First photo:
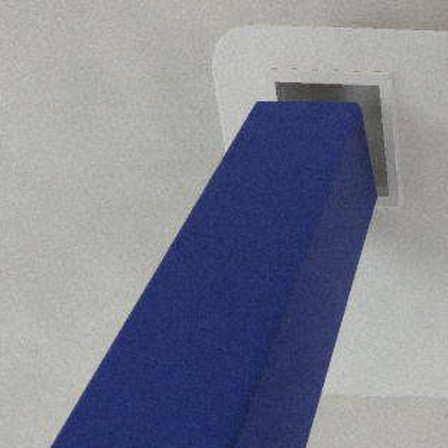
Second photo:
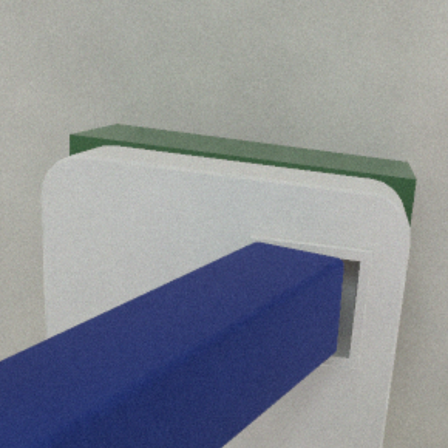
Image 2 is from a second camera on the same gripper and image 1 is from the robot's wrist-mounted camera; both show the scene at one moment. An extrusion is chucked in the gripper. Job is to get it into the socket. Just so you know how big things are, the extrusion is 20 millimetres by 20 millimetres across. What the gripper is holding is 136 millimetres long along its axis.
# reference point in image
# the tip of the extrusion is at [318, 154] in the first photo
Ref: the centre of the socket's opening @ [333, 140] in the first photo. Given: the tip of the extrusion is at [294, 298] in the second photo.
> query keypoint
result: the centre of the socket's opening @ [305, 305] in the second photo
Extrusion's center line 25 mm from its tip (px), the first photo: [292, 214]
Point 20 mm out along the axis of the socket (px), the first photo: [298, 147]
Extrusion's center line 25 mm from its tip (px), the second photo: [238, 334]
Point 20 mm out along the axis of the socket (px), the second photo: [299, 329]
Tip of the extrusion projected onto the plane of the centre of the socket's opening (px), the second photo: [295, 294]
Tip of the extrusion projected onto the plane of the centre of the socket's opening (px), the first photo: [325, 152]
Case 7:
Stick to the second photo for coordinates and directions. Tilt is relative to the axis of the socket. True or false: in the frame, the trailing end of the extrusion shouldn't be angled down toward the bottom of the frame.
True
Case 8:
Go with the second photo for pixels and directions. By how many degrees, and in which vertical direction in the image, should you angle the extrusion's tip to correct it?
2.5° down
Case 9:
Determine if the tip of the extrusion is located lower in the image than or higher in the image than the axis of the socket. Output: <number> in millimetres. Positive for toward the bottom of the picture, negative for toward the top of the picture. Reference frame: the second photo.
-2.2
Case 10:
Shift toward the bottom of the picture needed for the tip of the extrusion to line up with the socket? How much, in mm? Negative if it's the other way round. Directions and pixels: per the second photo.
+2.2
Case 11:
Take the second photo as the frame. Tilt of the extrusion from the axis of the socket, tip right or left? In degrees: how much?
Right, 19.9°
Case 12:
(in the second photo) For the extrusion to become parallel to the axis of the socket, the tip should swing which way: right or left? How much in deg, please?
Left, 19.9°
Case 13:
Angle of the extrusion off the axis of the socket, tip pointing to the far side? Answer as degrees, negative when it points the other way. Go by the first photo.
+1.0
